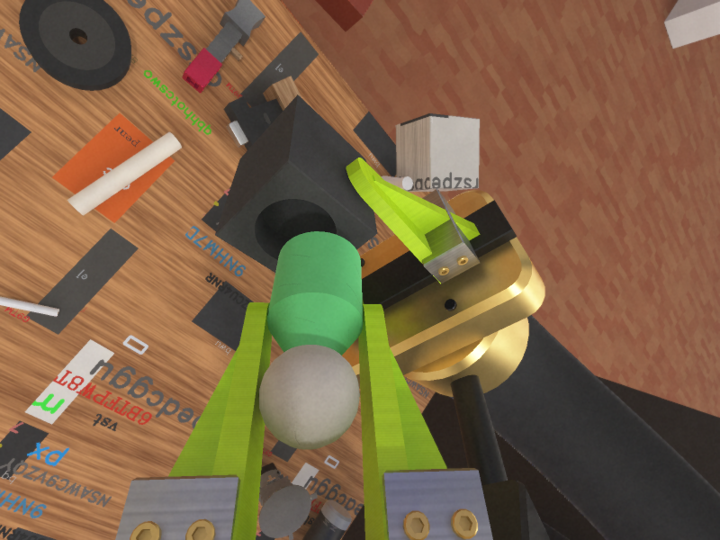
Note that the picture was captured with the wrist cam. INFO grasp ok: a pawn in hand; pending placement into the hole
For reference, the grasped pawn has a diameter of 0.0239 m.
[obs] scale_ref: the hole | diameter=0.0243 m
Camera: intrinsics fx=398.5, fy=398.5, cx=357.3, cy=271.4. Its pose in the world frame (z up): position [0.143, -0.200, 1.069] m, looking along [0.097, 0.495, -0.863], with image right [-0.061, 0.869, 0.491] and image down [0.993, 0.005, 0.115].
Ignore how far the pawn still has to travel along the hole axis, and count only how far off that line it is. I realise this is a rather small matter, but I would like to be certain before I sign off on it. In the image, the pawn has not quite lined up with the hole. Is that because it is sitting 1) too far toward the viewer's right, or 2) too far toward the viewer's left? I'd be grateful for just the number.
1

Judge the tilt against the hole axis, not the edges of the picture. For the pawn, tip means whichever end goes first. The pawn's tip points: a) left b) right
b

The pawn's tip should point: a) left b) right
a

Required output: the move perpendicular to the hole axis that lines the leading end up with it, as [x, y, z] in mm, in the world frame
[-2.6, -7.6, -1.1]

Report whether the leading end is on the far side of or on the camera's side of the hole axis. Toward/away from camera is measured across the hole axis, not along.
Far side

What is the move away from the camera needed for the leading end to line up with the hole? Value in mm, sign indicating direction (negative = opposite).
-3.2

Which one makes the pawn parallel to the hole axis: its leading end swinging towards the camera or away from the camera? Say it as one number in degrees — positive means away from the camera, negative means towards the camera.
1

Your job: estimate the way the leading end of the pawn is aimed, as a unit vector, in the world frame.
[-0.61, 0.34, -0.71]
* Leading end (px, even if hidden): (320, 262)
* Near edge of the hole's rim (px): (296, 199)
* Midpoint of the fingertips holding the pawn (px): (316, 309)
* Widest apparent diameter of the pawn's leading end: 79 px
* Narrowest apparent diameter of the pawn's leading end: 58 px
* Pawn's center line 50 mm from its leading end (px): (307, 430)
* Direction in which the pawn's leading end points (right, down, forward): [-0.02, -0.69, 0.72]
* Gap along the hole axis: 9.0 mm
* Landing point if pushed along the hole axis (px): (320, 243)
